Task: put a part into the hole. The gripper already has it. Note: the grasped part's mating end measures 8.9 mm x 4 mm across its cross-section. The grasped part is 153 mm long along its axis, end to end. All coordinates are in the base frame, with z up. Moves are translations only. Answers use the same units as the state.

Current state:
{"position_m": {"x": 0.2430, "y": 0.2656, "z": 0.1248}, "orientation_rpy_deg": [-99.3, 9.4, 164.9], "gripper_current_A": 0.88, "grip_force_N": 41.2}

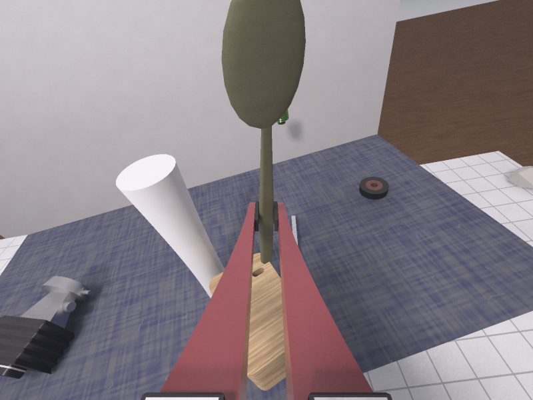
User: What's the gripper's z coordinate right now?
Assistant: 0.1248
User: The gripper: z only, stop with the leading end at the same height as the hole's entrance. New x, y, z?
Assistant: {"x": 0.2430, "y": 0.2656, "z": 0.1089}
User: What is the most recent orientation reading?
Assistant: [-99.3, 9.4, 164.9]
